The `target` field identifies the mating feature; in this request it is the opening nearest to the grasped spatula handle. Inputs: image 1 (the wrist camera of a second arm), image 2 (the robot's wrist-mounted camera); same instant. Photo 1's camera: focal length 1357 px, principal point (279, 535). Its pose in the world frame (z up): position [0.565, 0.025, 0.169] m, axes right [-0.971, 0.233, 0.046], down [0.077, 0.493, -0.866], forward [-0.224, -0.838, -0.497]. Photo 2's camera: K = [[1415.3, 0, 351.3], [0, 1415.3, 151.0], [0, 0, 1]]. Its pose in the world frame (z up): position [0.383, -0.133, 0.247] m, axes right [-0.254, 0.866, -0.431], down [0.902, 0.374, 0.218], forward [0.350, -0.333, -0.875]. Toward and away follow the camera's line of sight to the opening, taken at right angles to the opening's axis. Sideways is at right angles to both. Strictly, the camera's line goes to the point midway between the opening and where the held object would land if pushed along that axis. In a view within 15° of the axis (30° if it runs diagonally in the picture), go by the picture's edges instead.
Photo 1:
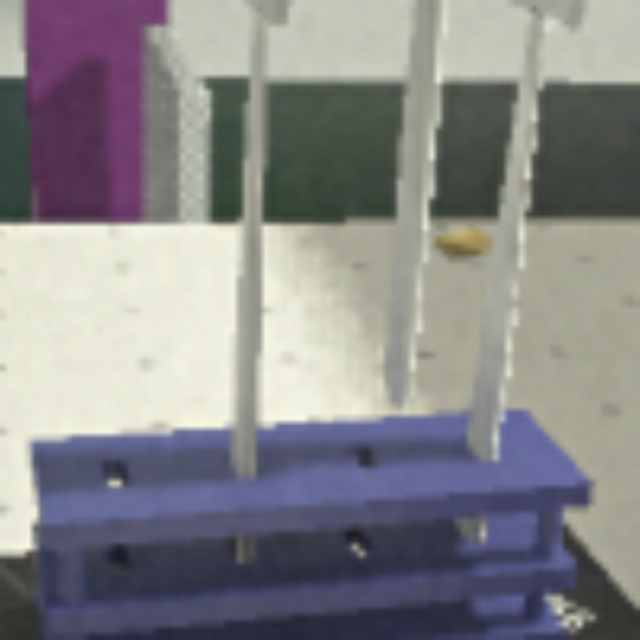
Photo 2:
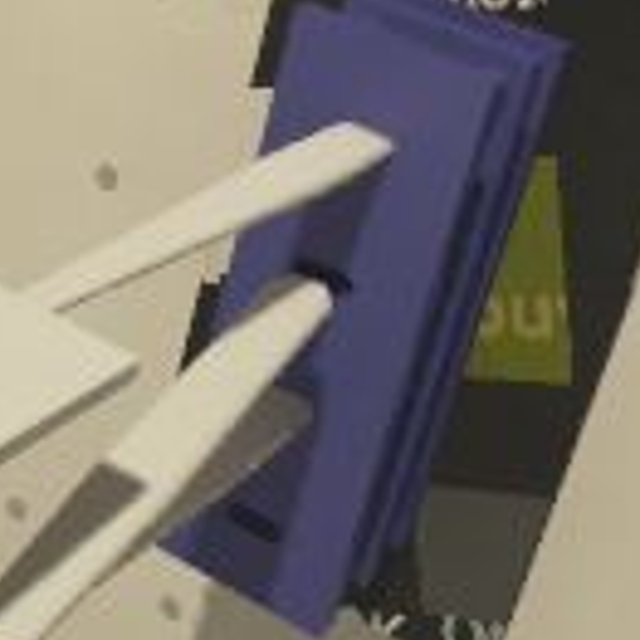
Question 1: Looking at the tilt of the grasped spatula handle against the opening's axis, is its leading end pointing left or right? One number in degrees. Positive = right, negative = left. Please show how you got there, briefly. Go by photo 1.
Leading end at (395, 401)
50 mm back along its center line: (416, 156)
If it were straight, that would be at (420, 143)
The difference has a component of 3.3 px left
At about 5.72 px/mm, that's 3.3 / 5.72 = 0.6 mm
Its tail end leans asin(0.6 / 50) = 1° that way, so its leading end points right
Answer: 1
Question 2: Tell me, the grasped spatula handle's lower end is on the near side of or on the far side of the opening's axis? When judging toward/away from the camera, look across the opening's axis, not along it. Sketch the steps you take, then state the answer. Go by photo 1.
Photo 1: leading end at (395, 401), opening at (364, 456)
Photo 2: leading end at (309, 286), opening at (323, 277)
Let g be the gap along the axis, d the offset away from photo 1's camera, and s the offset to the right in photo 1
s ≈ 5.2 mm
In photo 1 it looks 11.1 mm out along the axis: 0.9 g + 0.44 d = 11.1
In photo 2 it looks -0.1 mm across the axis (down is positive): -0.96 d - 0.29 s = -0.1
Solving: g = 13.1 mm, d = -1.5 mm
Answer: Near side
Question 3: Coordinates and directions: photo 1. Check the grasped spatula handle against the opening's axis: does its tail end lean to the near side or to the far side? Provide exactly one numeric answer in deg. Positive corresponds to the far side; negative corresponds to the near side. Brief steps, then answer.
If it were straight, the grasped spatula handle would be seen about 66° from end-on
It's seen about 58° from end-on
Its tail end leans 66 - 58 = 8° to the near side, so its leading end points to the far side
Answer: -8
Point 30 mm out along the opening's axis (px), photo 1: (376, 315)
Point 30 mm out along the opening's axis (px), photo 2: (232, 337)
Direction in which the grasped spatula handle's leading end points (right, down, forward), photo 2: [0.33, -0.32, 0.89]
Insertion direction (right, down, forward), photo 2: [0.43, -0.22, 0.88]
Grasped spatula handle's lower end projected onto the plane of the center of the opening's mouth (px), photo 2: (346, 262)
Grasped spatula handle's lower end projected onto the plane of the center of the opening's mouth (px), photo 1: (390, 461)
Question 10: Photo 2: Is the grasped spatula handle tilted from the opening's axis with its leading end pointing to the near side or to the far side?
Far side
